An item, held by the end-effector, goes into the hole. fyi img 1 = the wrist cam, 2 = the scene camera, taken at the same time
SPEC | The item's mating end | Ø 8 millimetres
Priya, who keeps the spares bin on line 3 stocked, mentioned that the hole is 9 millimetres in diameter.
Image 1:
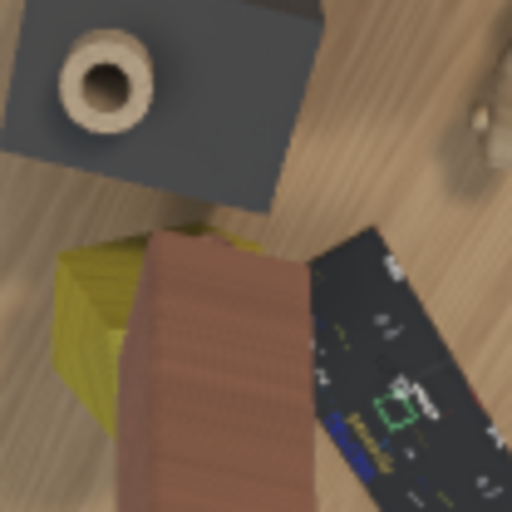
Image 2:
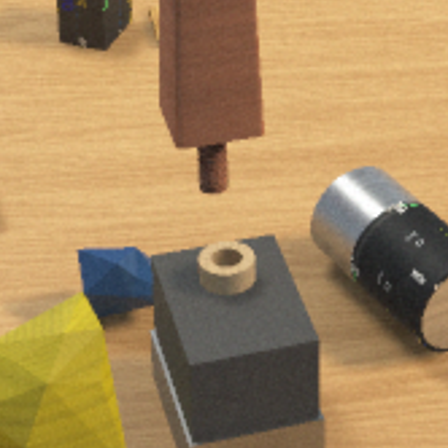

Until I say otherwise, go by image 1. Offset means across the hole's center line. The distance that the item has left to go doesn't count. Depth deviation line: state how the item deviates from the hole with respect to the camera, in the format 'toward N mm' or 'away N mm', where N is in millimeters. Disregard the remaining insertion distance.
away 10.9 mm
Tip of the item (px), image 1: x=211, y=255
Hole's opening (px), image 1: x=106, y=88
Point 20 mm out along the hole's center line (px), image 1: x=99, y=129
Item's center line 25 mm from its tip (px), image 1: x=211, y=329
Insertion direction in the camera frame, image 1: [0.02, -0.59, 0.81]
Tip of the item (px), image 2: x=213, y=186
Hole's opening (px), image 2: x=226, y=257
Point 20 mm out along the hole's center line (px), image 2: x=225, y=201
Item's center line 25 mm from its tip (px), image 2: x=211, y=110
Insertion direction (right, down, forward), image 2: [-0.07, 0.86, 0.51]
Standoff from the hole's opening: 41.0 mm
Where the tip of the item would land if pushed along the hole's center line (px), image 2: x=217, y=306
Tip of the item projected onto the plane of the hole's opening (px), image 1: x=211, y=157
